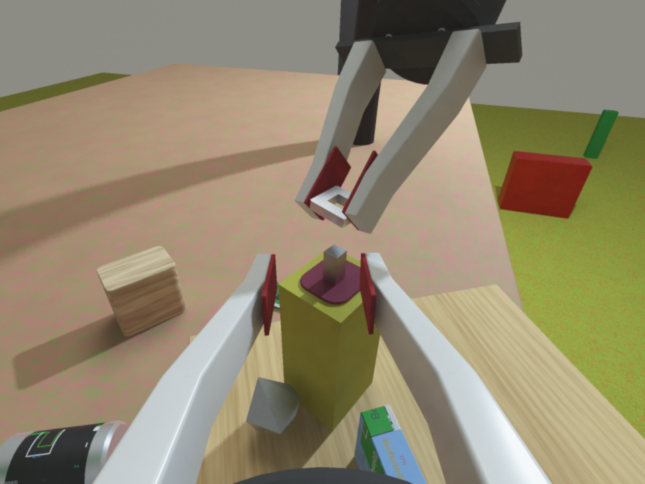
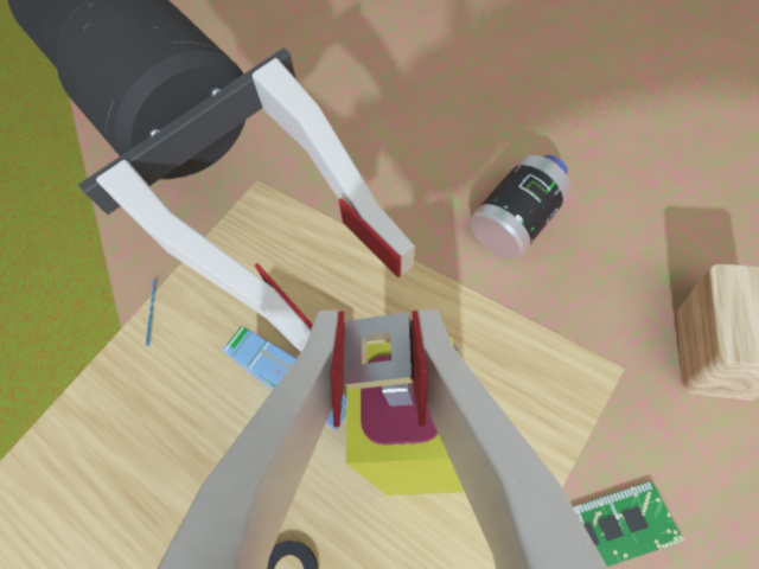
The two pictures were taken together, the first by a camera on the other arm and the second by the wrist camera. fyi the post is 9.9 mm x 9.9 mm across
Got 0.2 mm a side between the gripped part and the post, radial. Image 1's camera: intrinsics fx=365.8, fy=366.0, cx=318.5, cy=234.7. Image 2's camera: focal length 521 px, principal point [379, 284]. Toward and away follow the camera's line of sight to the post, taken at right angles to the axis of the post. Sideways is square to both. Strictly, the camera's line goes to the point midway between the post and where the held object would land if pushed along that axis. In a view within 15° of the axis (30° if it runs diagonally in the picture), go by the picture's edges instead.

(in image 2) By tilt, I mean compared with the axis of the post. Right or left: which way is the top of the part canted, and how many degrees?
Left, 6 degrees
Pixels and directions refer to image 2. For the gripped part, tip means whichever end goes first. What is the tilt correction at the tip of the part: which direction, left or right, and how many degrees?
Left, 6°
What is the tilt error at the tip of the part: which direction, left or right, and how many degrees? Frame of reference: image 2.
Right, 6°
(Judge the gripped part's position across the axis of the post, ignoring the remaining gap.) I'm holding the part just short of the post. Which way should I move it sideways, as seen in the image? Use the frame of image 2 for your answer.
Right.
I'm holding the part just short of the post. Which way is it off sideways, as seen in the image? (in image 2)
Left.
